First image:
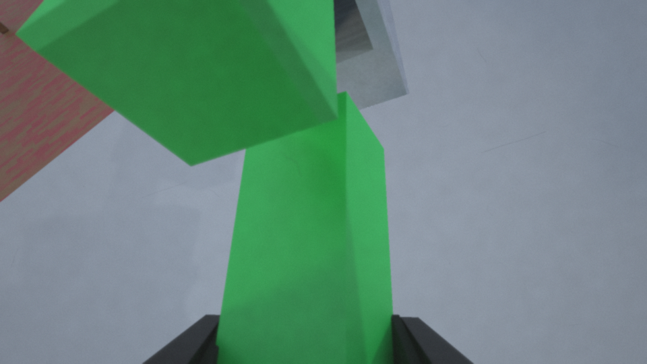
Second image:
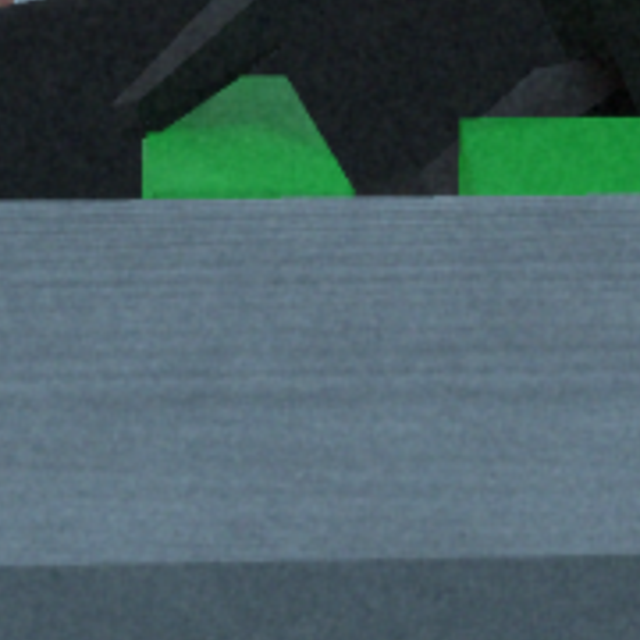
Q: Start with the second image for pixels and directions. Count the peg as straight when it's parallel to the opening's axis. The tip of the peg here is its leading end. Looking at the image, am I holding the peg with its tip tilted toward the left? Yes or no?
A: No
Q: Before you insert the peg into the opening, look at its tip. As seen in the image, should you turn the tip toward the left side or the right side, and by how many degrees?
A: The left side, 6 degrees
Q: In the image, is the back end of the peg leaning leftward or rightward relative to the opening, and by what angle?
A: Leftward, 6°
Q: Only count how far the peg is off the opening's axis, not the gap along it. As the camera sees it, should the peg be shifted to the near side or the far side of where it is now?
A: the near side
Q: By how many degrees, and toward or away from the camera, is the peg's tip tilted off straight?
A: 6 degrees, toward the camera.
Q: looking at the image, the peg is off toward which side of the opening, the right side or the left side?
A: the left side
